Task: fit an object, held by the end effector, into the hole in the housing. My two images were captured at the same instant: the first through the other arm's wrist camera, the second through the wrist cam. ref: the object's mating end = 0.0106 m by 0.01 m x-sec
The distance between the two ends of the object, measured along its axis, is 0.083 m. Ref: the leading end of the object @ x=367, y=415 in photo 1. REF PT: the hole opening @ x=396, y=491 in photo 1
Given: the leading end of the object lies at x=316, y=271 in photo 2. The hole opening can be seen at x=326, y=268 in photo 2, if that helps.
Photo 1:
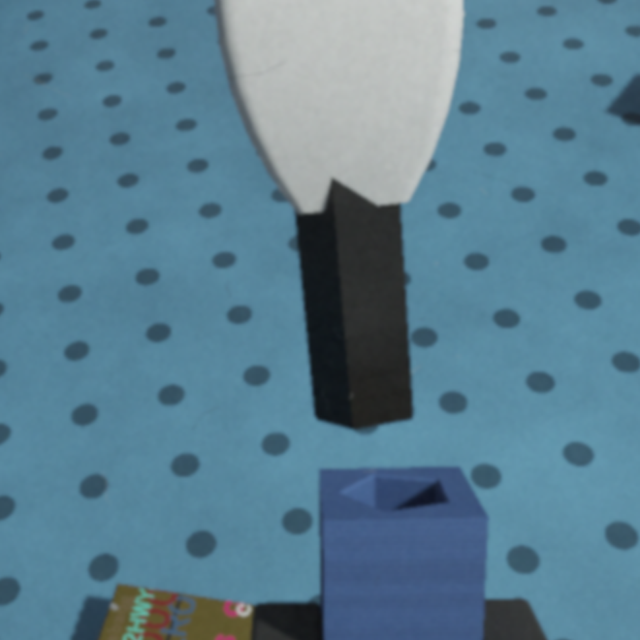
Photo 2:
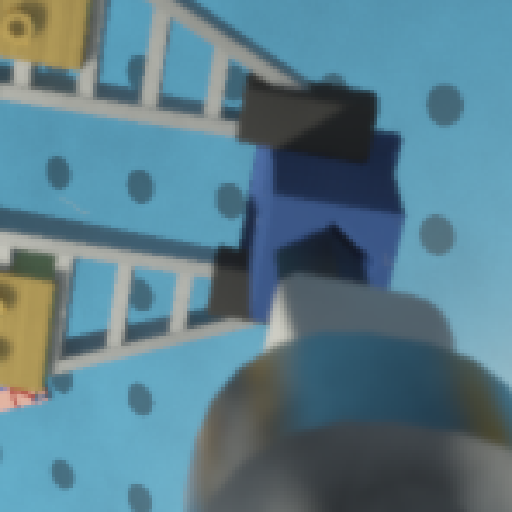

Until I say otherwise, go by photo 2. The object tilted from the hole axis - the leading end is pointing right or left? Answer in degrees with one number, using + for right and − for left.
-2

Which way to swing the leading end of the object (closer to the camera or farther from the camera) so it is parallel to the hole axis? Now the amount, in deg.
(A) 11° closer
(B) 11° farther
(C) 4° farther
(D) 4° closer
D

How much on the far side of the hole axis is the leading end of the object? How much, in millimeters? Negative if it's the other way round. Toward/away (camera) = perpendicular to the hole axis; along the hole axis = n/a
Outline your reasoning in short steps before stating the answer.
Photo 2: leading end at x=316, y=271, hole at x=326, y=268
Photo 1: leading end at x=367, y=415, hole at x=396, y=491
Let g be the gap along the axis, d the offset away from photo 2's camera, and s the offset to the right in photo 2
s ≈ -1.2 mm
In photo 2 it looks 0.2 mm out along the axis: 0.4 g + 0.92 d + 0.01 s = 0.2
In photo 1 it looks 7.8 mm out along the axis: 0.94 g + 0.13 d + 0.32 s = 7.8
Solving: g = 9.2 mm, d = -3.8 mm
=> -3.8

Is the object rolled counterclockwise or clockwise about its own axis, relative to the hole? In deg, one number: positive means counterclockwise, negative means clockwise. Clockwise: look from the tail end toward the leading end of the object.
-2

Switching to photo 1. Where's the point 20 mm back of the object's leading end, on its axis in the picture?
x=352, y=218

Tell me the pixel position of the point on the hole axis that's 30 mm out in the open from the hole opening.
x=401, y=207

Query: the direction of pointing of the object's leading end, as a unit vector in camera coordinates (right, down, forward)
[0.11, 0.95, 0.29]

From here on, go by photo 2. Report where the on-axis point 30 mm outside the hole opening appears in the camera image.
x=339, y=385

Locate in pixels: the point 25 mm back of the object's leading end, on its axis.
x=332, y=355

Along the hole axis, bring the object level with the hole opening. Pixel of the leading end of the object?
x=313, y=240

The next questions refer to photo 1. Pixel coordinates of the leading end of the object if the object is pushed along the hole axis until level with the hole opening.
x=367, y=499
